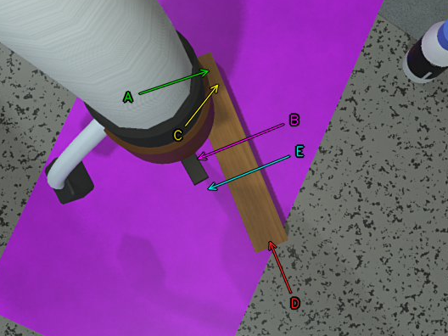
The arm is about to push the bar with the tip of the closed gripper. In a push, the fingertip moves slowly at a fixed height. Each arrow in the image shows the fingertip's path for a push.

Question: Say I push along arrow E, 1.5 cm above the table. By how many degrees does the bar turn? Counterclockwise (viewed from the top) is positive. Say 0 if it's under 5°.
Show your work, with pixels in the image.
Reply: The push goes from (289, 156) to (208, 188).
In the image, it goes mostly left.
The center of mass is at (233, 152).
The push's line passes below the center of mass.
Pushing left, below the center of mass, turns it clockwise.
Answer: -30
